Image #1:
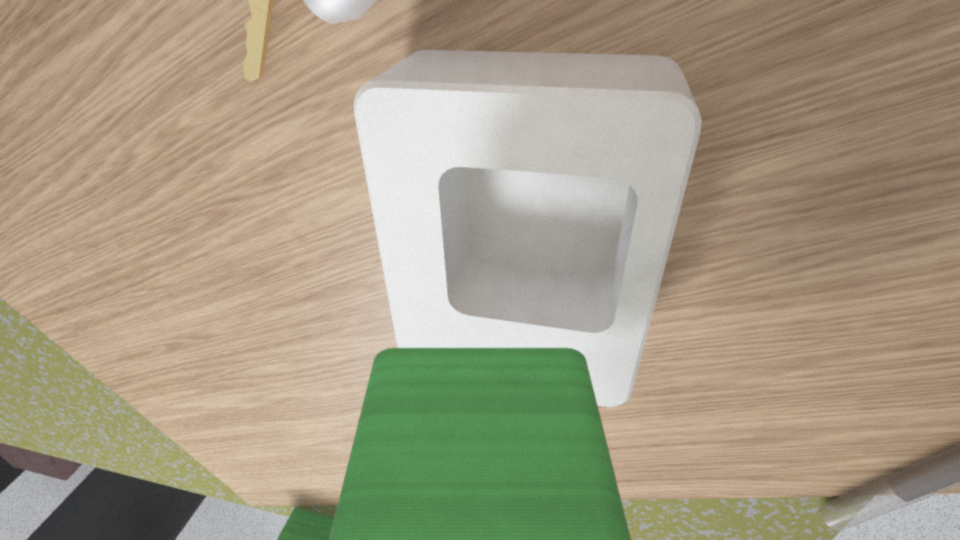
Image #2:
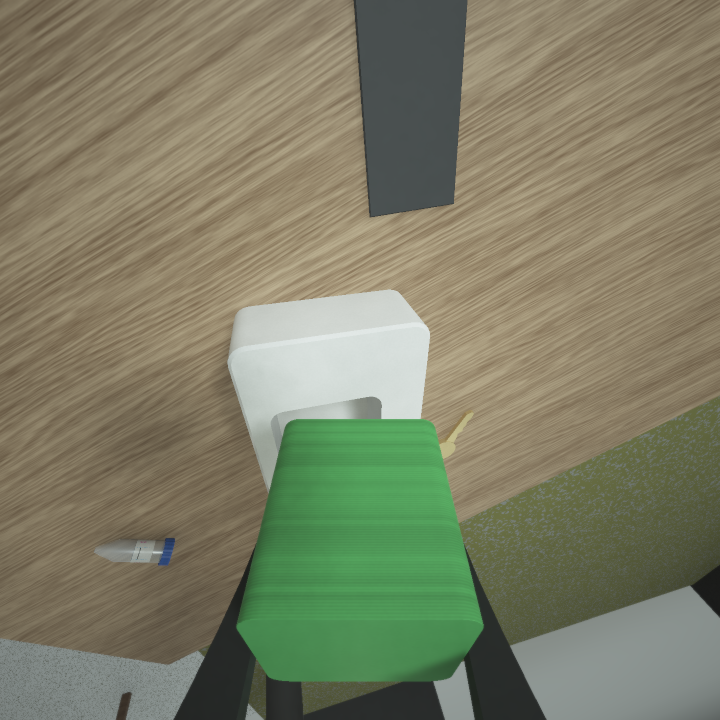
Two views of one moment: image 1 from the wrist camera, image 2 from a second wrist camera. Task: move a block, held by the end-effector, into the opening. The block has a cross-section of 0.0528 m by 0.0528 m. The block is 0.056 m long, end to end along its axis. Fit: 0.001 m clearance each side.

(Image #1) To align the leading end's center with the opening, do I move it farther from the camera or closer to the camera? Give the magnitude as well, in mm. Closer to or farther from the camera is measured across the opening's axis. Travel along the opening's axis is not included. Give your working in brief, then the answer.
Image #1: leading end at (479, 415), opening at (530, 257)
Image #2: leading end at (359, 466), opening at (331, 442)
Let g be the gap along the axis, d the offset away from image #1's camera, and s the offset to the right in image #1
s ≈ -2.1 mm
In image #1 it looks 45.5 mm out along the axis: 0.58 g + 0.81 d + 0.01 s = 45.5
In image #2 it looks 11.4 mm out along the axis: 0.76 g - 0.63 d - 0.16 s = 11.4
Solving: g = 38.4 mm, d = 28.7 mm
=> 28.7 mm closer
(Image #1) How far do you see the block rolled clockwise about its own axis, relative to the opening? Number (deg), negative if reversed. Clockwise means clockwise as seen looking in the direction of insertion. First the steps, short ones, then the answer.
Across its leading end, its midline runs from (383, 415) to (576, 415)
Matched to the opening, that would run from (383, 417) to (576, 414)
So it's rolled about 1° clockwise
=> 1
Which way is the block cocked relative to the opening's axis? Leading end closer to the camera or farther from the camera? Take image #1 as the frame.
Farther
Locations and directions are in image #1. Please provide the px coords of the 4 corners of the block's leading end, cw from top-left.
(370, 347), (589, 347), (565, 469), (394, 469)
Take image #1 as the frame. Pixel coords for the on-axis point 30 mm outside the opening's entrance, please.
(513, 324)
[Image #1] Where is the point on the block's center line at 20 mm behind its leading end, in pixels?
(479, 486)
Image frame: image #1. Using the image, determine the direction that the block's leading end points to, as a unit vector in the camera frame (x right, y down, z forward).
[0.00, -0.59, 0.81]
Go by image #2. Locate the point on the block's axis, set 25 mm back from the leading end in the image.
(359, 531)
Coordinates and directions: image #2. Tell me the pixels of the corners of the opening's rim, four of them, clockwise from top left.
(268, 414), (382, 394), (380, 464), (286, 485)
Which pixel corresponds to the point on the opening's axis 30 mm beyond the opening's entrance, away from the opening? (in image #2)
(341, 493)
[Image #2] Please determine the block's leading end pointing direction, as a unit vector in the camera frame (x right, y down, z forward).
[0.00, -0.59, 0.81]
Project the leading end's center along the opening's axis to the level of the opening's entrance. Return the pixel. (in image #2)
(341, 401)
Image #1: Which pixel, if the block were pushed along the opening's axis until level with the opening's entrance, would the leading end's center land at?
(506, 321)
